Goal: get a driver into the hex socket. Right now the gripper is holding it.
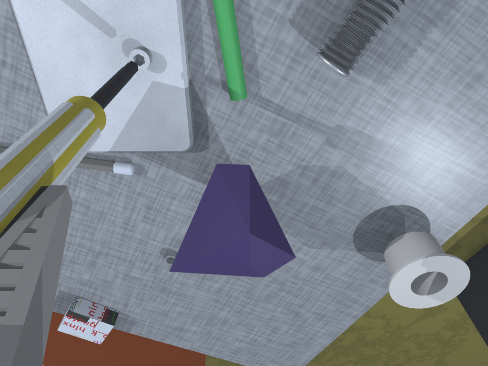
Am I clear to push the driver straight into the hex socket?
Yes. It's lined up and straight, so slide it straight in.
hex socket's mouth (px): [139, 60]
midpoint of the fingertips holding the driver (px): [13, 194]
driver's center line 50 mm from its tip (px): [92, 108]
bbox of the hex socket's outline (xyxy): [133, 54, 144, 66]
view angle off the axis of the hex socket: 21°
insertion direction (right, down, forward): [0.00, -0.55, 0.83]
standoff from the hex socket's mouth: 11.6 mm
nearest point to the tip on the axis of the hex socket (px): [132, 66]
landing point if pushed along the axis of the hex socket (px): [139, 60]
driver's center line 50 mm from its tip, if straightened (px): [93, 108]
